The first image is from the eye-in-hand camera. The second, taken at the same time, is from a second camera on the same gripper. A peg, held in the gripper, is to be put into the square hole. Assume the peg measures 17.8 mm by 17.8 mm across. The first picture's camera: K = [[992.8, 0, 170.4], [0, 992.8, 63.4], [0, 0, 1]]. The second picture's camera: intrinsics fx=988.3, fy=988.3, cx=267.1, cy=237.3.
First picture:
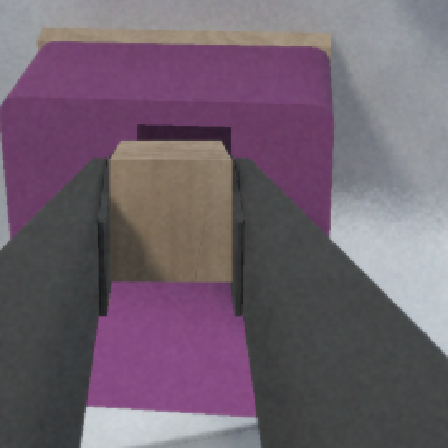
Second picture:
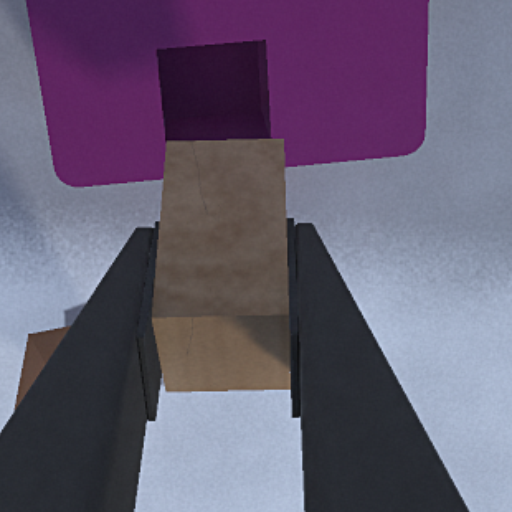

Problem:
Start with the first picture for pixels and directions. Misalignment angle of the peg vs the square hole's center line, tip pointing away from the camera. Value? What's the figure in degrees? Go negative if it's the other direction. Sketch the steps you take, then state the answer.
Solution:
If it were straight, the peg would be seen about 29° from end-on
It's seen about 8° from end-on
Its back end leans 29 - 8 = 21° nearer to the camera, so its tip points further from the camera
So: +21

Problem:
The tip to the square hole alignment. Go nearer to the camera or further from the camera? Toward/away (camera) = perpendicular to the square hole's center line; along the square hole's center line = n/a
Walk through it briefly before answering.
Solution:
The first picture: tip at [170, 190], square hole at [184, 168]
The second picture: tip at [228, 181], square hole at [215, 97]
Let g be the gap along the axis, d the offset away from the first picture's camera, and s the offset to the right in the first picture
s ≈ -1.5 mm
In the first picture it looks 4.4 mm out along the axis: 0.47 g + 0.88 d + 0.01 s = 4.4
In the second picture it looks 13.3 mm out along the axis: 0.34 g - 0.88 d - 0.34 s = 13.3
Solving: g = 21.2 mm, d = -6.3 mm
So: further

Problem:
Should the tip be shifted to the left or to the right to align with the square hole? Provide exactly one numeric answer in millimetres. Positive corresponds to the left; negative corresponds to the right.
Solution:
-1.5

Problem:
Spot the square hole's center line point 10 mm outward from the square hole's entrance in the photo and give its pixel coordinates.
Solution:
[178, 191]

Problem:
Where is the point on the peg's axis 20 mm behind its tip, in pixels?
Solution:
[170, 207]

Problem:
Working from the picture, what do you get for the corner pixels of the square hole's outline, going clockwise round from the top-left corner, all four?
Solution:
[136, 124], [231, 127], [231, 211], [140, 207]

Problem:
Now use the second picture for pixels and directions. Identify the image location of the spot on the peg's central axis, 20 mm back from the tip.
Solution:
[226, 280]

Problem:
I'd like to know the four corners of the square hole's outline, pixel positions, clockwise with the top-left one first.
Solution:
[155, 49], [266, 39], [271, 141], [166, 151]

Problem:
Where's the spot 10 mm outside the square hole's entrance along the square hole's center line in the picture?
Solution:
[219, 117]

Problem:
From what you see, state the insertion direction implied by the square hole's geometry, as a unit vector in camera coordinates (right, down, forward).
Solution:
[-0.12, -0.46, 0.88]

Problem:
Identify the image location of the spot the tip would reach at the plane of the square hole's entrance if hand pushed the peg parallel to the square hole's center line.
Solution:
[218, 131]

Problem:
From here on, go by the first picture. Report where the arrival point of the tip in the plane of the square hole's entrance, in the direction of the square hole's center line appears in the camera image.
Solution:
[183, 139]

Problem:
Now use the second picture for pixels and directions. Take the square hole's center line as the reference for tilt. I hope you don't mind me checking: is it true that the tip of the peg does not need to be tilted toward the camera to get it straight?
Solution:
Yes
